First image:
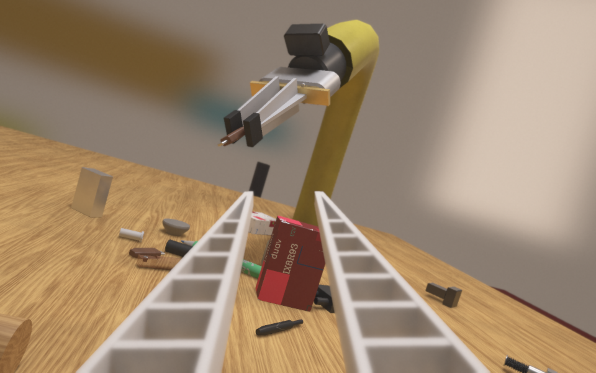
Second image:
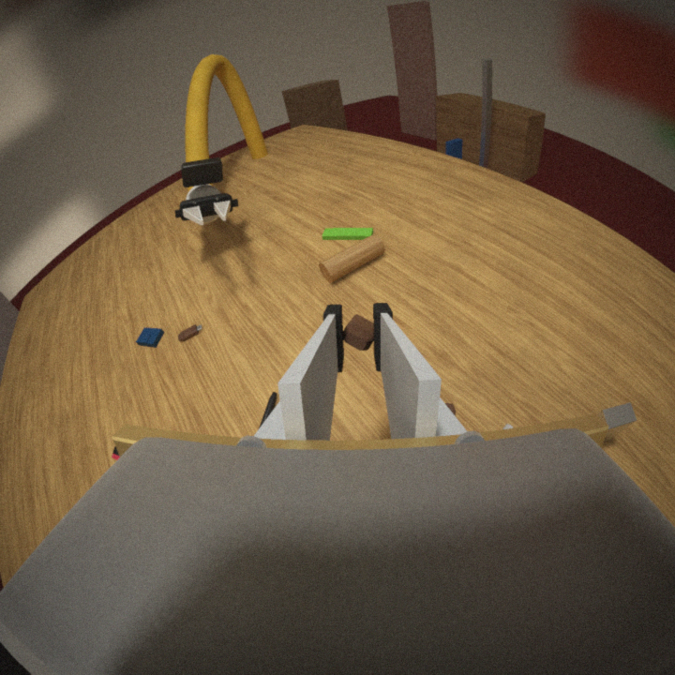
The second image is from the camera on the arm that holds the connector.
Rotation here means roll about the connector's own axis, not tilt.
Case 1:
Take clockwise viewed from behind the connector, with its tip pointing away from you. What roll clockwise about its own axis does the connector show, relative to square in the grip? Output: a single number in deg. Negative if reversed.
29
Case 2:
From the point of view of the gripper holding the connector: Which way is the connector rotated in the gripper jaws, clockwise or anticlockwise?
clockwise
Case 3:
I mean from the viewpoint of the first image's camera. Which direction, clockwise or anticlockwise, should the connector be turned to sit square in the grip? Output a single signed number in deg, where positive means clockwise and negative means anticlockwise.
29
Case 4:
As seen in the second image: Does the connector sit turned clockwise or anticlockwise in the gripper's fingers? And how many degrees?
clockwise, 29°
